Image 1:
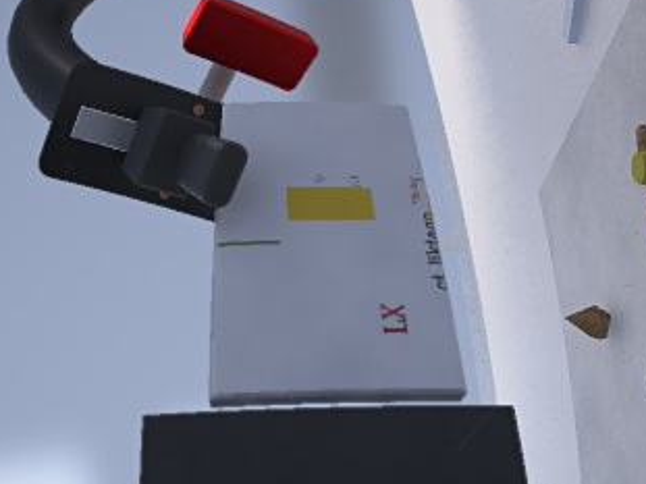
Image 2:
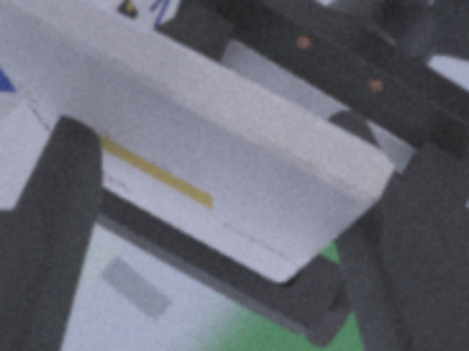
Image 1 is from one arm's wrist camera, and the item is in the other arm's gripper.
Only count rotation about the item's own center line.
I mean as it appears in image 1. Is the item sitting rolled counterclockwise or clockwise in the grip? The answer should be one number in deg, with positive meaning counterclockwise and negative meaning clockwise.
29.3

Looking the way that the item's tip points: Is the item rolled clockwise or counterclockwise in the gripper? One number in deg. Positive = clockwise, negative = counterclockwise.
29.3
